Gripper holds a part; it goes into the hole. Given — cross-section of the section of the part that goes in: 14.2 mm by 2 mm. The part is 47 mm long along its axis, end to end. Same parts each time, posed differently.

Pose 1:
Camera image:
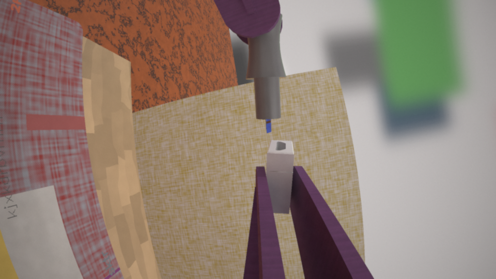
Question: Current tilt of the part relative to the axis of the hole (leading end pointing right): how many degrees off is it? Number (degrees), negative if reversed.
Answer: 4.2
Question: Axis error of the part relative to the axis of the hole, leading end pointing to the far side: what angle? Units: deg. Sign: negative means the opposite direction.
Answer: 1.8
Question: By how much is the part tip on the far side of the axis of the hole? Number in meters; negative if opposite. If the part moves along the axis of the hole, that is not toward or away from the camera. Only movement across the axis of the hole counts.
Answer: 0.006
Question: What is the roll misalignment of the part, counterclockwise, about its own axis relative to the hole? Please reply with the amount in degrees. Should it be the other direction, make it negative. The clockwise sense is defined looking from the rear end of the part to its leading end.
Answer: 6.3
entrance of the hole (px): (281, 145)
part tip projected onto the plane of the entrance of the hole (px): (268, 141)
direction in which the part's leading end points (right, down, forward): [0.06, 0.97, 0.22]

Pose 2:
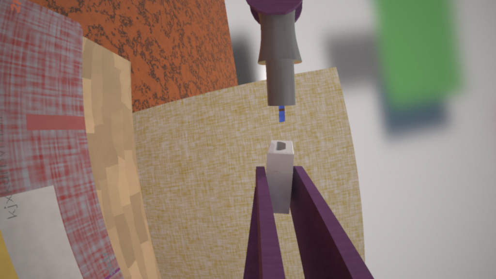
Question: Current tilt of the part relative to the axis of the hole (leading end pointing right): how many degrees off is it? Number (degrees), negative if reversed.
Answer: 4.0
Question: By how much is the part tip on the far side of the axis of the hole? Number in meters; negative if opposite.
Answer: -0.003
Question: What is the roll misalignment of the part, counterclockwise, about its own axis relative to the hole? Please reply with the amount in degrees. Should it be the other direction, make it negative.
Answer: 0.0
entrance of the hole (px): (281, 145)
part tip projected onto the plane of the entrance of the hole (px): (281, 147)
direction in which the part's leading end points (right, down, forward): [0.05, 0.98, 0.19]

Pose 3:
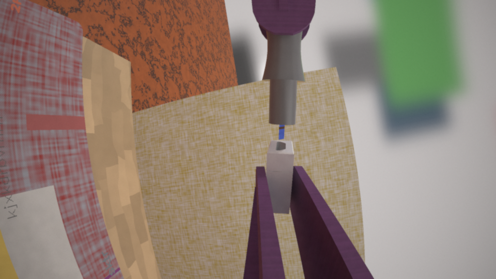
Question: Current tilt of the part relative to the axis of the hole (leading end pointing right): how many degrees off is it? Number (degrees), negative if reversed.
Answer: 0.0
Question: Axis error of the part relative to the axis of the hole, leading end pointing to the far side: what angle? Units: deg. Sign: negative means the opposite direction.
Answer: 0.0
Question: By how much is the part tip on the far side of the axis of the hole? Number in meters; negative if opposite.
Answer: 0.000
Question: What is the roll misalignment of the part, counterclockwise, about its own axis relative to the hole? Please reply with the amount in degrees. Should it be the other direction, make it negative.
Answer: 0.0
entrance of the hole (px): (281, 145)
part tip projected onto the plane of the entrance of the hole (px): (281, 145)
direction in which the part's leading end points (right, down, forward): [-0.02, 0.98, 0.20]

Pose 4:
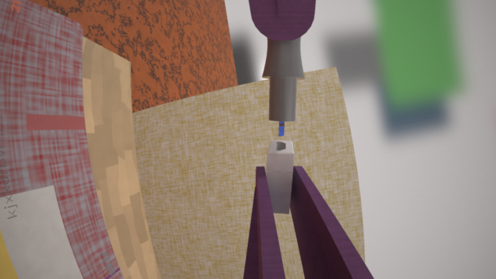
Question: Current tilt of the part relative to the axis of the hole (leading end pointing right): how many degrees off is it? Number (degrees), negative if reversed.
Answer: 0.0
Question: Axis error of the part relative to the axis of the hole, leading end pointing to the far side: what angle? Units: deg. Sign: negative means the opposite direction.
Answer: -0.6
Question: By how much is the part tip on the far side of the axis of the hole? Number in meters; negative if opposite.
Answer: 0.000
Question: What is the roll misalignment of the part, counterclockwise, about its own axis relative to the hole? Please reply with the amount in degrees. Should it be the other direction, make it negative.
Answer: 0.0
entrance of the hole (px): (281, 145)
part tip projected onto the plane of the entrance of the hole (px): (280, 145)
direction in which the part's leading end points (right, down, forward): [-0.02, 0.98, 0.19]

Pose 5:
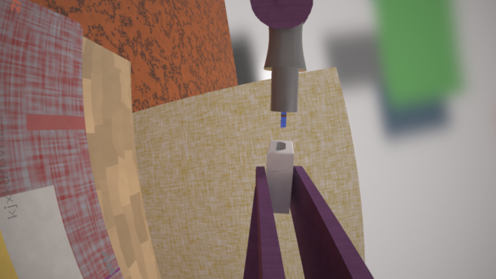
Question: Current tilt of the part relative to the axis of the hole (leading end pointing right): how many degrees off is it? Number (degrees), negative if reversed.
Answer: 0.0
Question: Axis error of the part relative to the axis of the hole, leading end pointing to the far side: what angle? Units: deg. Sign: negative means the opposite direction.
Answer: -0.4
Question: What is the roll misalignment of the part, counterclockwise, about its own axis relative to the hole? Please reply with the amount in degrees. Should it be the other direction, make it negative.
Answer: 0.0
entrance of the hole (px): (281, 145)
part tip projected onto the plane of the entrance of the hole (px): (282, 145)
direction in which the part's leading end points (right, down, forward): [-0.02, 0.98, 0.19]

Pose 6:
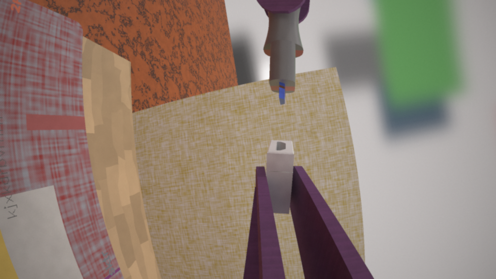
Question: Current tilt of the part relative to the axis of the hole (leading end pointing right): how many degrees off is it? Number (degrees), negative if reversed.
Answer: -0.1
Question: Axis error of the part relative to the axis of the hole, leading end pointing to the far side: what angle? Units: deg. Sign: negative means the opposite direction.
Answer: -13.6
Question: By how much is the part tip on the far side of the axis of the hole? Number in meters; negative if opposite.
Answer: 0.002
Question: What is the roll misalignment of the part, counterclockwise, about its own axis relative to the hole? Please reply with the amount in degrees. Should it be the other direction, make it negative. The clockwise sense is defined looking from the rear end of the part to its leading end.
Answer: -1.6
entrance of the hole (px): (281, 145)
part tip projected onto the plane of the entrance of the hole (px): (280, 144)
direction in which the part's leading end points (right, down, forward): [-0.06, 1.00, -0.04]

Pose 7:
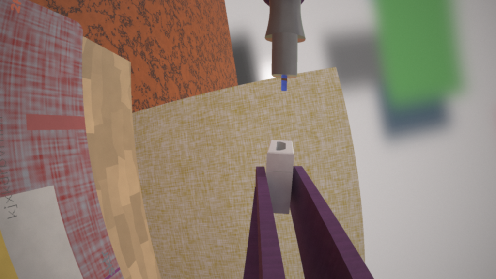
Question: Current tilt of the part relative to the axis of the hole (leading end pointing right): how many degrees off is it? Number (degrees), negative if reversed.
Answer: 0.0
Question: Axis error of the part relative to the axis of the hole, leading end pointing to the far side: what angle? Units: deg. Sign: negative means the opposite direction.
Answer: 0.0
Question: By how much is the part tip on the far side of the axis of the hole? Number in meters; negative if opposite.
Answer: 0.005
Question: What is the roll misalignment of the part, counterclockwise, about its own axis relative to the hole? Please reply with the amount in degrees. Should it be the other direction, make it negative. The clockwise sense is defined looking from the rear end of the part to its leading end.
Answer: -1.2
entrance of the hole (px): (281, 145)
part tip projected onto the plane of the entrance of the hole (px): (282, 143)
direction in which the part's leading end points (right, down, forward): [-0.02, 0.98, 0.20]

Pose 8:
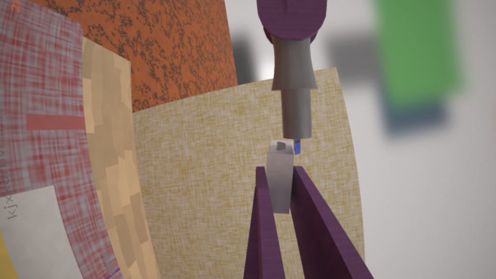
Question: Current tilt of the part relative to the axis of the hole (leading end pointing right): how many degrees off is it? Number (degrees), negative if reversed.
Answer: 4.9
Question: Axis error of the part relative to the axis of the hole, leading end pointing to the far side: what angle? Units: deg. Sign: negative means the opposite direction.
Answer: -1.2
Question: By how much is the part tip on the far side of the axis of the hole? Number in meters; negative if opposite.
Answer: -0.008
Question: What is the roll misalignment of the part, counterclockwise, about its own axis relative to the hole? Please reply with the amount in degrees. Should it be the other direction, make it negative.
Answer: 0.0
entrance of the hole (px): (281, 145)
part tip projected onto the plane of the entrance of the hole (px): (297, 151)
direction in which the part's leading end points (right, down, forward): [0.06, 0.98, 0.16]
